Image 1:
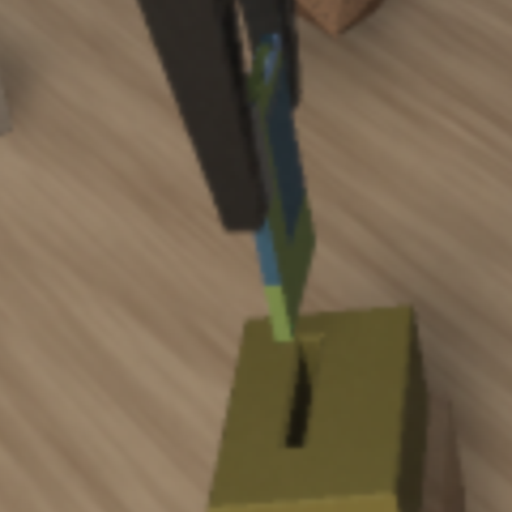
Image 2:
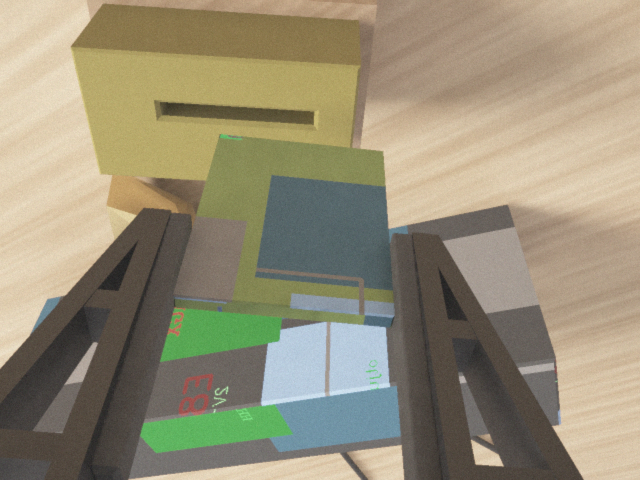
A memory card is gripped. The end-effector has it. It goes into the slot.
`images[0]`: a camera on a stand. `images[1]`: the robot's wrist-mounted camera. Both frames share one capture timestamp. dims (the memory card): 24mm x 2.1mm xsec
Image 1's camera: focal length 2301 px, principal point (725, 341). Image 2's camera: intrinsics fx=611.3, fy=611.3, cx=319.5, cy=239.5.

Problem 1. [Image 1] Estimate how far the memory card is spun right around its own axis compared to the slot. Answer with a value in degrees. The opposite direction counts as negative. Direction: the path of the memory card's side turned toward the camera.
-3
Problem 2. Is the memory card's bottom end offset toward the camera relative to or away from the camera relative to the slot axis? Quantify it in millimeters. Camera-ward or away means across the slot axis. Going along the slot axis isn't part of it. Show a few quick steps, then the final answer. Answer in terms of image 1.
Image 1: leading end at (296, 291), slot at (302, 389)
Image 2: leading end at (301, 147), slot at (236, 115)
Let g be the gap along the axis, d the offset away from image 1's camera, and s the offset to the right in image 1
s ≈ 1.7 mm
In image 1 it looks 12.8 mm out along the axis: 0.83 g + 0.56 d = 12.8
In image 2 it looks 10.2 mm across the axis (right is positive): 0.9 d + 0.43 s = 10.2
Solving: g = 8.3 mm, d = 10.5 mm
Answer: Away, 10.5 mm
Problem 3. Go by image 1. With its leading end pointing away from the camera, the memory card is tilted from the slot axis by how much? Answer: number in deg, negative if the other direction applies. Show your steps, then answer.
If it were straight, the memory card would be seen about 59° from end-on
It's seen about 58° from end-on
Its tail end leans 59 - 58 = 1° toward the camera, so its leading end points away from the camera
Answer: 1
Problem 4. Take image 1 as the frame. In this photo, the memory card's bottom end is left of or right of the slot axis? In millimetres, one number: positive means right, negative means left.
1.7
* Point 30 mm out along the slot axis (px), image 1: (263, 190)
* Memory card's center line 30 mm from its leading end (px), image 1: (258, 90)
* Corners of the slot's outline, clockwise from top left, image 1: (301, 338), (319, 336), (302, 443), (283, 445)
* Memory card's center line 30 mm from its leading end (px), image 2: (285, 299)
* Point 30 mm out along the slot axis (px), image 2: (204, 244)
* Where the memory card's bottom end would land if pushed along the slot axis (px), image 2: (304, 118)
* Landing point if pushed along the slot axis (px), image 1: (306, 344)
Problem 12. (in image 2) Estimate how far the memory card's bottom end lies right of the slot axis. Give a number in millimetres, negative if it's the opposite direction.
10.5
